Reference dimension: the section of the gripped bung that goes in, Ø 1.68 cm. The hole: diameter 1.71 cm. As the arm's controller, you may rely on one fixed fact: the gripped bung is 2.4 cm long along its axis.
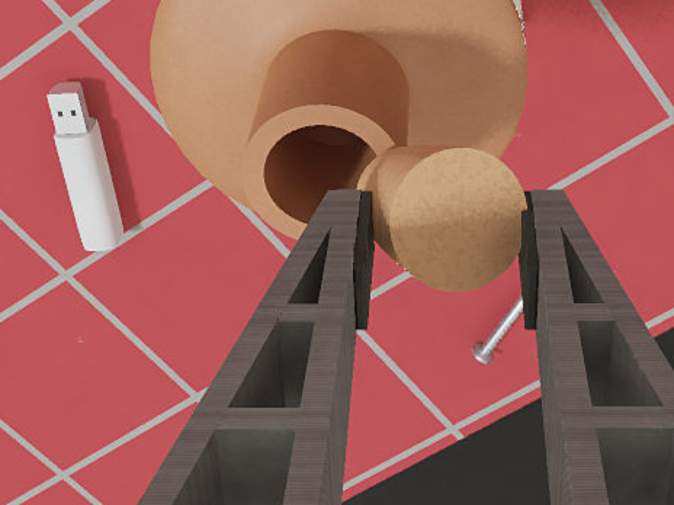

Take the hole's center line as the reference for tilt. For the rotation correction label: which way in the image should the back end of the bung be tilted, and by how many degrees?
Left, 14.3°
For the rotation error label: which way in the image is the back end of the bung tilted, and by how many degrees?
Right, 14.3°
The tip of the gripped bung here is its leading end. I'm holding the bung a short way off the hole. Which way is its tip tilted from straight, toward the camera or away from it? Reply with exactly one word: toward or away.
away
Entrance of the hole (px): [323, 177]
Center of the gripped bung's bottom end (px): [406, 198]
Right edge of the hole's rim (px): [382, 183]
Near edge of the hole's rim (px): [328, 125]
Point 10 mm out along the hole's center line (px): [317, 215]
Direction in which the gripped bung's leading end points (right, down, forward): [-0.32, -0.09, 0.94]
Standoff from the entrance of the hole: 3.9 mm
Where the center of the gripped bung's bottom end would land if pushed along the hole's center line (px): [407, 184]
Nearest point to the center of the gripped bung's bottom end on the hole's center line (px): [321, 191]
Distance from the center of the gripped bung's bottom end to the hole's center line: 12.0 mm
